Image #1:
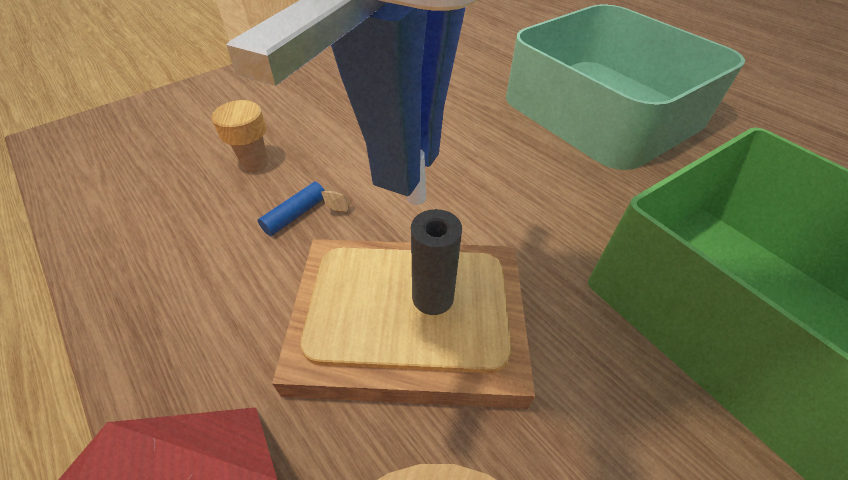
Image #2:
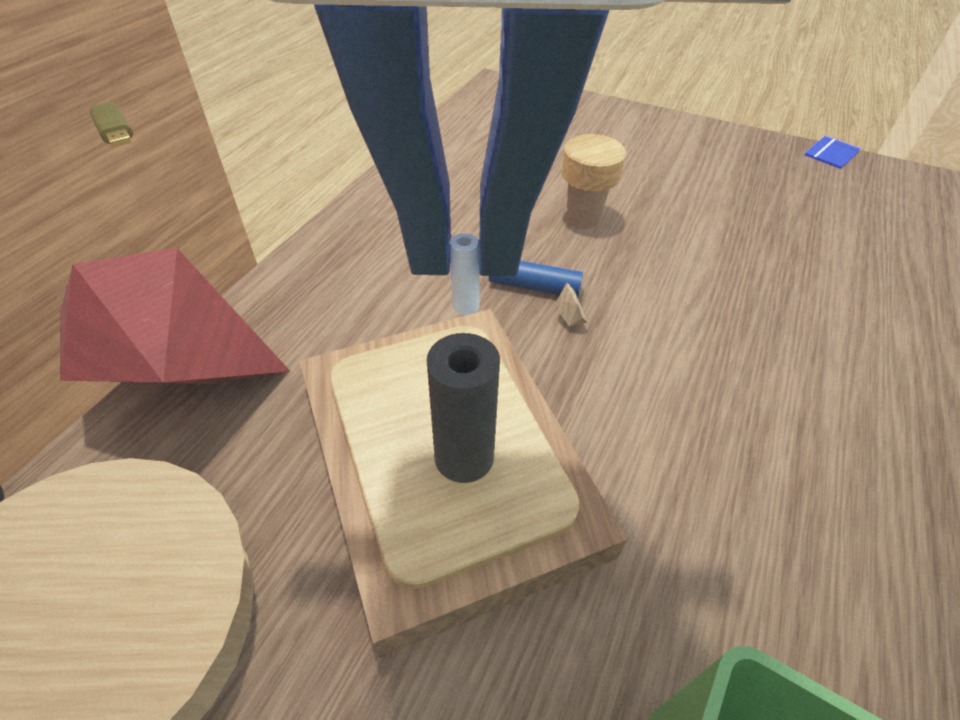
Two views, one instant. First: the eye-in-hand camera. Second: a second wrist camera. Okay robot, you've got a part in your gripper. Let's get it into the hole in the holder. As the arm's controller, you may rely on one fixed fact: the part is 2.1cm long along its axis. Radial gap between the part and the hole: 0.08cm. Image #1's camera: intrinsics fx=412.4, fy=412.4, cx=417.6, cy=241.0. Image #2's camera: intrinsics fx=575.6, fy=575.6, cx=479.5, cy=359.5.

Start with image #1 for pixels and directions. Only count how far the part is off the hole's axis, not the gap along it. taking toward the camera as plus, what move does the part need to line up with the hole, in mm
+4.1 mm
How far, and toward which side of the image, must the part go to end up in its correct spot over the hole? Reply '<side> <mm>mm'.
right 8.1mm
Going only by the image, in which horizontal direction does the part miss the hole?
Leftward
